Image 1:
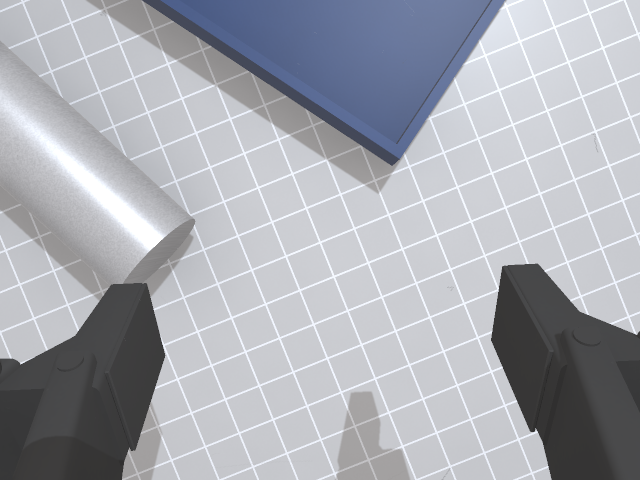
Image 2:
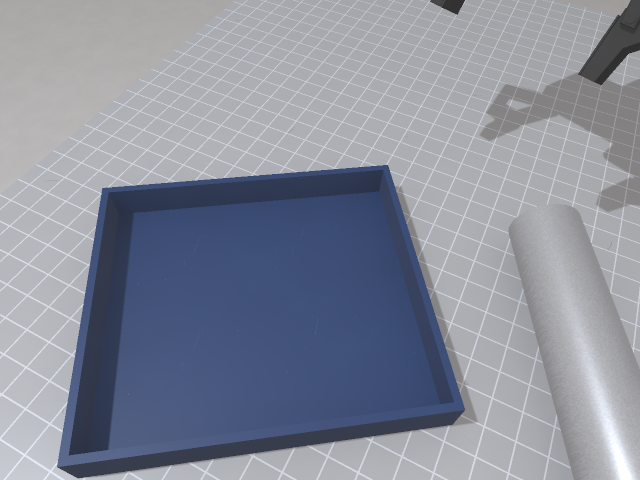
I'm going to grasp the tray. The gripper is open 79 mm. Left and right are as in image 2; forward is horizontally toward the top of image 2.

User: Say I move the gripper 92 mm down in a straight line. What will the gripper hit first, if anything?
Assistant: Nothing
